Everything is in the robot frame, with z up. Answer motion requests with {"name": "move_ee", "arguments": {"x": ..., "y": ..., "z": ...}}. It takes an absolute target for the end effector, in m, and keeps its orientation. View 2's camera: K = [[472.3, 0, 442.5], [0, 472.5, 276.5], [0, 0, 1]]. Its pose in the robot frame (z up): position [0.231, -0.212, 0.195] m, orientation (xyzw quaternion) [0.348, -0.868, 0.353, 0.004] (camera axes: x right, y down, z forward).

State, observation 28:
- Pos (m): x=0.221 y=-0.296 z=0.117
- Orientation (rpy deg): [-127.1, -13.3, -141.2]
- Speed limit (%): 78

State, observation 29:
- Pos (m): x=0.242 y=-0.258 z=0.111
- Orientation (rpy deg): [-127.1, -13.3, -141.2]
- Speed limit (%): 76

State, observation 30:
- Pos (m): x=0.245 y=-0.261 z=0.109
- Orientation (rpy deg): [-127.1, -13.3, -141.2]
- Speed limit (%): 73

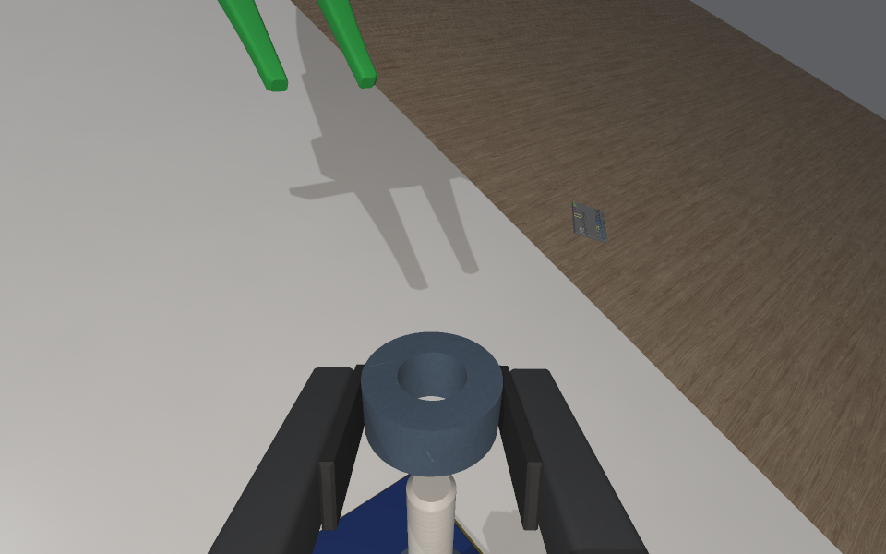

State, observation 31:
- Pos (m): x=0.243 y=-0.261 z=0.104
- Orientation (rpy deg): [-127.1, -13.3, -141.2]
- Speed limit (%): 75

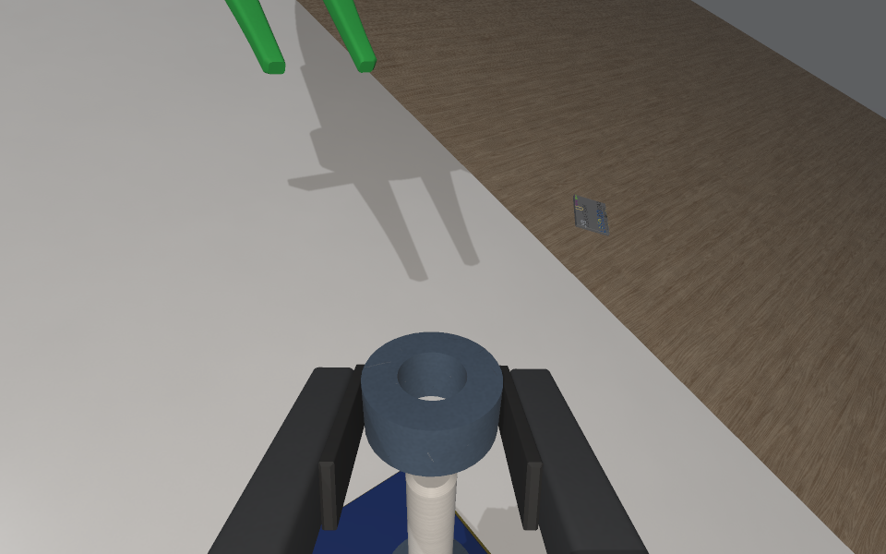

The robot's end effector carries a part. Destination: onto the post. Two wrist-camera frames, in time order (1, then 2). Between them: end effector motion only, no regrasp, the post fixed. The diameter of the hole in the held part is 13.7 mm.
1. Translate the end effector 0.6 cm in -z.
{"name": "move_ee", "arguments": {"x": 0.243, "y": -0.261, "z": 0.098}}

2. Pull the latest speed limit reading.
75%

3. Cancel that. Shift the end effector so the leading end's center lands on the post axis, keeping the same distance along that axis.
{"name": "move_ee", "arguments": {"x": 0.245, "y": -0.264, "z": 0.103}}
